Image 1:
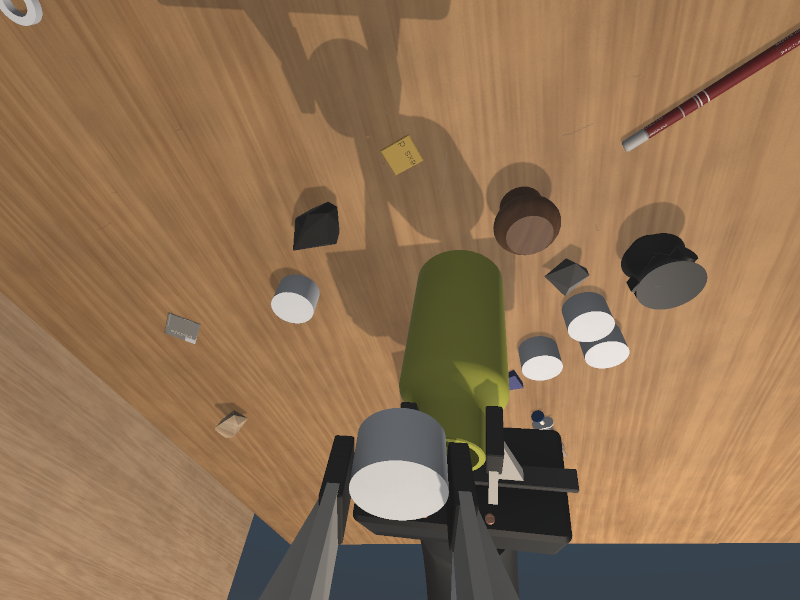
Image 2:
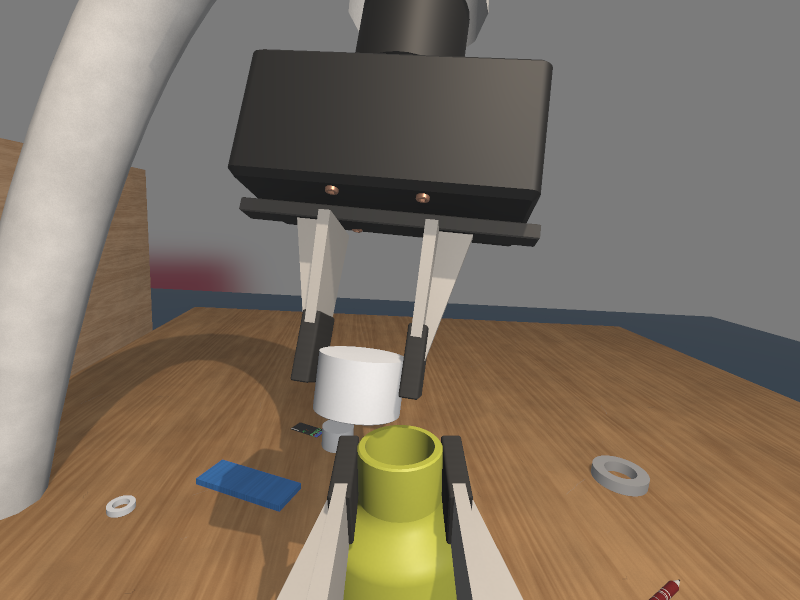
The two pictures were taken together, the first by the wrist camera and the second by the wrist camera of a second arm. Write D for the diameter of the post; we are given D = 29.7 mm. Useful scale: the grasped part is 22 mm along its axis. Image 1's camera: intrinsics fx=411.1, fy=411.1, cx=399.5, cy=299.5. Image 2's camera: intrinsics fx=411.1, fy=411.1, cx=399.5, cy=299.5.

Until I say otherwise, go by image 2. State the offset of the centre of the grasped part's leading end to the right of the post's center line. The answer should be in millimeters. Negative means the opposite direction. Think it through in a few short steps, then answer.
Leading end at (356, 410), post at (399, 444)
Gap along the axis ≈ 3.6 mm
Pushed straight on, it lands at (356, 419)
Its miss has a component of 42.7 px to the left
Scale that way ≈ 2.7 px/mm
Offset = 42.7 / 2.7 = 15.8 mm
=> -15.8
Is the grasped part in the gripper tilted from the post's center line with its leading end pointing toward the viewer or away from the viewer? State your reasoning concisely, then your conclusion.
If it were straight, the grasped part would be seen about 64° from end-on
It's seen about 73° from end-on
Its back end leans 73 - 64 = 9° away from the viewer, so its leading end points toward the viewer
=> toward
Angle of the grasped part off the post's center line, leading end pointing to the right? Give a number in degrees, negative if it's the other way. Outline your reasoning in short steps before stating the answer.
Leading end at (356, 410)
20 mm back along its center line: (362, 360)
If it were straight, that would be at (355, 361)
The difference has a component of 6.7 px to the right
At about 2.6 px/mm, that's 6.7 / 2.6 = 2.6 mm
Its back end leans asin(2.6 / 20) = 7° that way, so its leading end points to the left
=> -7
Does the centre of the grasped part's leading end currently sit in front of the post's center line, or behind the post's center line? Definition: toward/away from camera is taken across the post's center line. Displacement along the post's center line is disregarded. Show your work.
Image 2: leading end at (356, 410), post at (399, 444)
Image 1: leading end at (401, 438), post at (449, 456)
Let g be the gap along the axis, d the offset away from image 2's camera, and s the offset to the right in image 2
s ≈ -15.8 mm
In image 2 it looks 12.7 mm out along the axis: 0.86 g + 0.51 d + 0.03 s = 12.7
In image 1 it looks -4.7 mm out along the axis: 0.89 g - 0.45 d - 0.07 s = -4.7
Solving: g = 3.5 mm, d = 19.9 mm
=> behind
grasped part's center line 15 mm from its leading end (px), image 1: (399, 472)
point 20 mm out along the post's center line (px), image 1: (446, 506)
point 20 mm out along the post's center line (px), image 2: (399, 391)
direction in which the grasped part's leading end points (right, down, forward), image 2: [-0.12, 0.99, 0.02]
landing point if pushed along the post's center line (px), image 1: (402, 429)
